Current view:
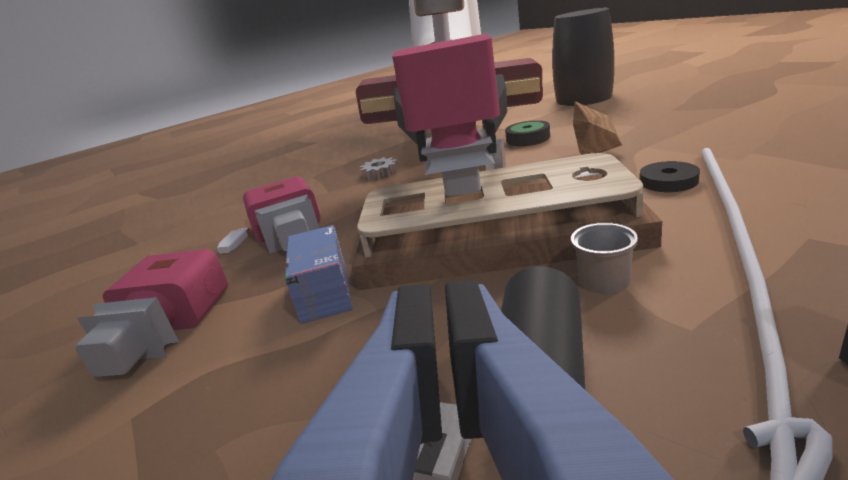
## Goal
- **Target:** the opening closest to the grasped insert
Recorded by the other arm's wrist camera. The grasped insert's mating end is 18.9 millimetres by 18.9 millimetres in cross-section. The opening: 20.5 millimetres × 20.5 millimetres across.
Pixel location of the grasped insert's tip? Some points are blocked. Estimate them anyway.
(462, 187)
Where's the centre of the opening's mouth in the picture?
(463, 194)
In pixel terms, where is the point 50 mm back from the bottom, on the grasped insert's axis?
(448, 92)
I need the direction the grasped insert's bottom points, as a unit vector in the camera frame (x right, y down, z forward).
[0.17, 0.88, 0.45]
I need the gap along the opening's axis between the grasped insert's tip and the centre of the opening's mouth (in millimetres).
6 mm
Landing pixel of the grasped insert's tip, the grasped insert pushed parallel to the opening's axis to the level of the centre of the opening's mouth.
(464, 198)
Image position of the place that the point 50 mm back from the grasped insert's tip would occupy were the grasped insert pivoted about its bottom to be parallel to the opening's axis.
(448, 92)
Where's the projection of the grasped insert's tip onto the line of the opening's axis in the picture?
(462, 184)
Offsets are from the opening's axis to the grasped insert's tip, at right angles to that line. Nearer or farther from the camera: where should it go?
farther
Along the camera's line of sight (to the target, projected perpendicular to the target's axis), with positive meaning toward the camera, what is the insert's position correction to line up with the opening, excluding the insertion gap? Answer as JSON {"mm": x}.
{"mm": -6}
